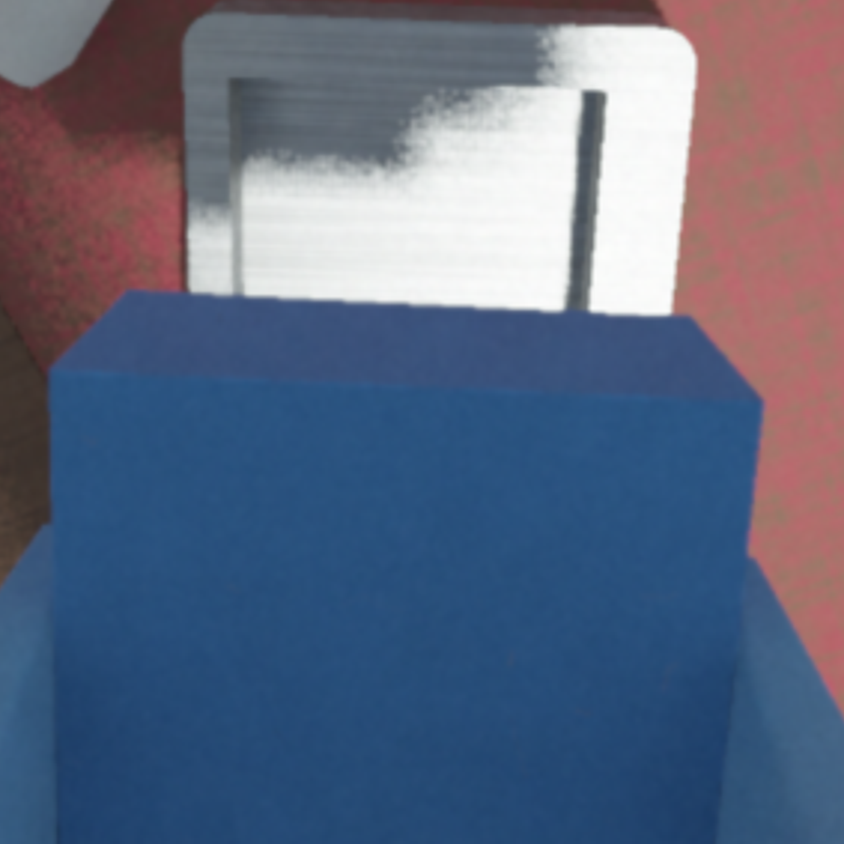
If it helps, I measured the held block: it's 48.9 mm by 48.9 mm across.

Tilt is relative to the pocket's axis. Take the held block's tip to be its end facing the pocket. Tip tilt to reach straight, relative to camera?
7° toward the camera.

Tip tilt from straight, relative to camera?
7° away from the camera.
